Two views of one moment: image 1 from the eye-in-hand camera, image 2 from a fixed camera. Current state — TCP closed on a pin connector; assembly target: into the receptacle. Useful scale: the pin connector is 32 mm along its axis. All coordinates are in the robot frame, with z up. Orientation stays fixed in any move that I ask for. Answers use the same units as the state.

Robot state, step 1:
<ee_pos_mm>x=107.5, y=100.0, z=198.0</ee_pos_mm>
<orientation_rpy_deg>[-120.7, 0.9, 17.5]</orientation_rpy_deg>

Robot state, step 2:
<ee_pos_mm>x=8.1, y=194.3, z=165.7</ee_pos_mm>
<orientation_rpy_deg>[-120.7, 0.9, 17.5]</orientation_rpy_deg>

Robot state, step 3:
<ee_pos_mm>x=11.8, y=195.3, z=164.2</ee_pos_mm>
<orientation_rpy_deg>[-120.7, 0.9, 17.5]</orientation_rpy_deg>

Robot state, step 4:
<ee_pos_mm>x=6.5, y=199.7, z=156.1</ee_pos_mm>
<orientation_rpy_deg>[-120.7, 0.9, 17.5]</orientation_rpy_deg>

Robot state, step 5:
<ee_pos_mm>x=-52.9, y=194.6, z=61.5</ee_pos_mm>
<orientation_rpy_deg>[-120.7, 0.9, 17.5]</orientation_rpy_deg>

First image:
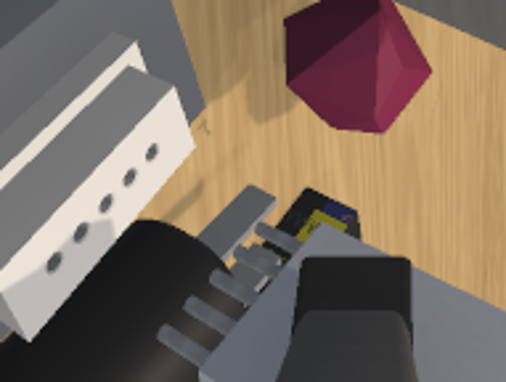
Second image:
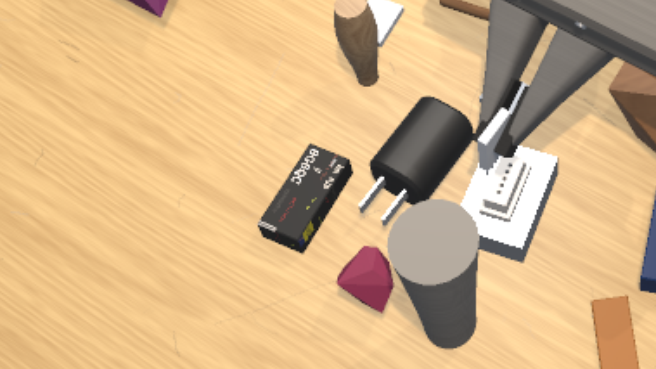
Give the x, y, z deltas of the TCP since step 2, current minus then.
x=-61.0, y=0.3, z=-104.2
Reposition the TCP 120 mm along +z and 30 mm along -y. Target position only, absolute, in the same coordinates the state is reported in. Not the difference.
x=-52.9, y=164.6, z=181.5
